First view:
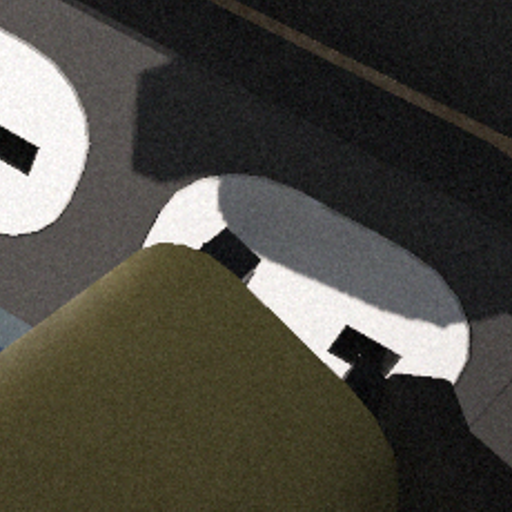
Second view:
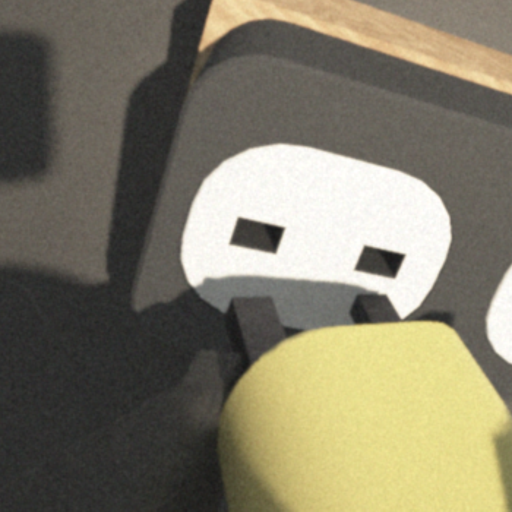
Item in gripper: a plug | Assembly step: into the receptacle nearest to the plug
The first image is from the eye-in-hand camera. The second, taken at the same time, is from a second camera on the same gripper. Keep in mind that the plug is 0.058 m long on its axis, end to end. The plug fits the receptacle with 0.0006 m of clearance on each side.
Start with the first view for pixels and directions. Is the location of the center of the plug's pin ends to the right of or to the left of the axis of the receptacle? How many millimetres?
Right, 1.6 mm
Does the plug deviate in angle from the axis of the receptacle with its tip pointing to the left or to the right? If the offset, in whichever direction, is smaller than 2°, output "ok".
Right
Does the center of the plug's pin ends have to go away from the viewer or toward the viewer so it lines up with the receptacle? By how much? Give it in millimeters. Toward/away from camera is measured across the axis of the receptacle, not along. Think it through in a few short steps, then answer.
The first view: tip at x=303, y=312, receptacle at x=291, y=311
The second view: tip at x=311, y=302, receptacle at x=320, y=249
Let g be the gap along the axis, d the offset away from the first view's camera, and s the offset to the right in the first view
s ≈ 1.6 mm
In the first view it looks -0.3 mm out along the axis: 0.67 g + 0.74 d - 0.01 s = -0.3
In the second view it looks 8.4 mm out along the axis: 0.61 g - 0.79 d = 8.4
Solving: g = 6.1 mm, d = -5.9 mm
Final answer: Away, 5.9 mm
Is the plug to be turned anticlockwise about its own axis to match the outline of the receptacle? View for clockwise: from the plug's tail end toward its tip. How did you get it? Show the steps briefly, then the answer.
Across its tip, its midline runs from x=221, y=234 to x=397, y=403
Matched to the receptacle, that would run from x=219, y=237 to x=400, y=399
So it's rolled about 3° clockwise
Final answer: Yes
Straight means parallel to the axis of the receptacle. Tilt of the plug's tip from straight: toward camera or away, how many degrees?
Away, 5°
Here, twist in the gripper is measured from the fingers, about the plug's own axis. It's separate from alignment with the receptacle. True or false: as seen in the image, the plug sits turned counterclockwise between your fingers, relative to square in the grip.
False
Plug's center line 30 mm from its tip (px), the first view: x=173, y=471
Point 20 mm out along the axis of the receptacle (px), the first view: x=269, y=434
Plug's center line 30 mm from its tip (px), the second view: x=388, y=477
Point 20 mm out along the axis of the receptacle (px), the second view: x=321, y=340
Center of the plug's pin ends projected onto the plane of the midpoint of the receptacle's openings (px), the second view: x=311, y=277
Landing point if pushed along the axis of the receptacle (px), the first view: x=308, y=281
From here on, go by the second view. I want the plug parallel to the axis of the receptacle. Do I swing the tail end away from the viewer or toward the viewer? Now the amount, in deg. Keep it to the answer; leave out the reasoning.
Toward, 5°
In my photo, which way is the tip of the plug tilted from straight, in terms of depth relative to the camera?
Toward the camera
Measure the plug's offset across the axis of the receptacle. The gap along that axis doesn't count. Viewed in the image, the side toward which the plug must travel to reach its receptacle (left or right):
Right
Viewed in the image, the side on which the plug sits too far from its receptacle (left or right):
Left
